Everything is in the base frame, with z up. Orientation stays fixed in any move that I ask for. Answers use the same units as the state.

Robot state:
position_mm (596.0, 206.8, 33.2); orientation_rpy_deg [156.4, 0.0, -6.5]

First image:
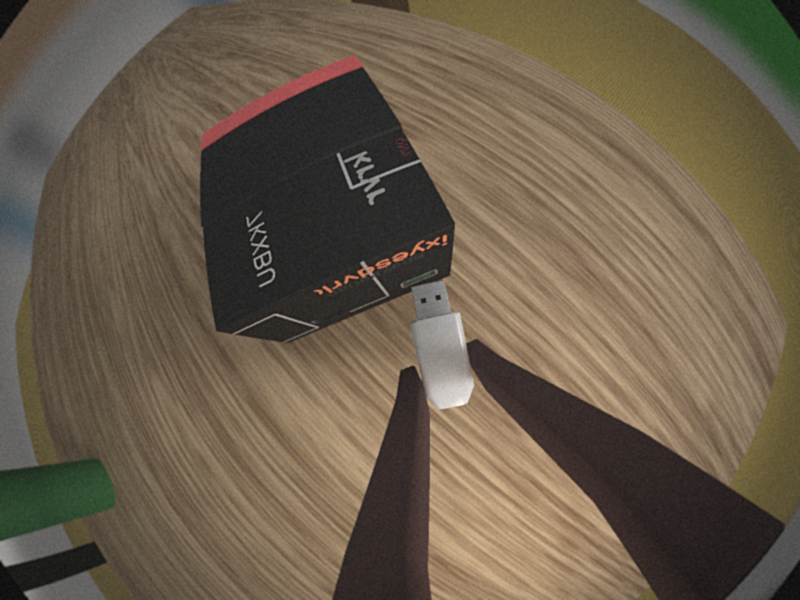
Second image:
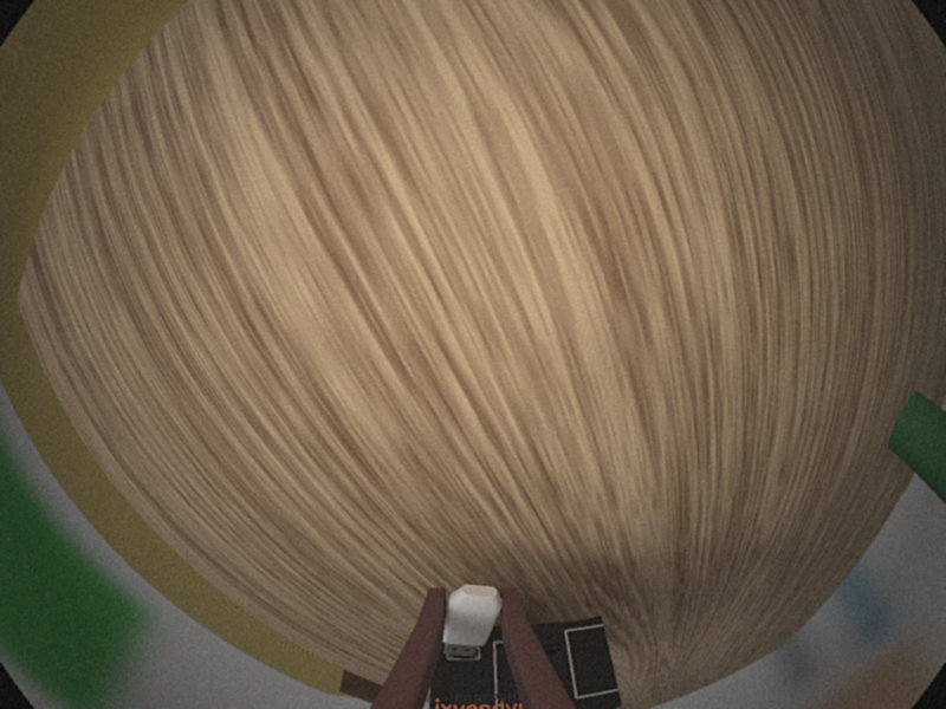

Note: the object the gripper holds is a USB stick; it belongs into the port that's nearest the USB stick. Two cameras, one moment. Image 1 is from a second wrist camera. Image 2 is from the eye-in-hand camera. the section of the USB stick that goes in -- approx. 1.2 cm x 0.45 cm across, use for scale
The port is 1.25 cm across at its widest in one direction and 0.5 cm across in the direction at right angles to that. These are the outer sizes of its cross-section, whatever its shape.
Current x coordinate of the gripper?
596.0 mm

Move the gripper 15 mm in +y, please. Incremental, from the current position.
(0.0, 15.0, 0.0)
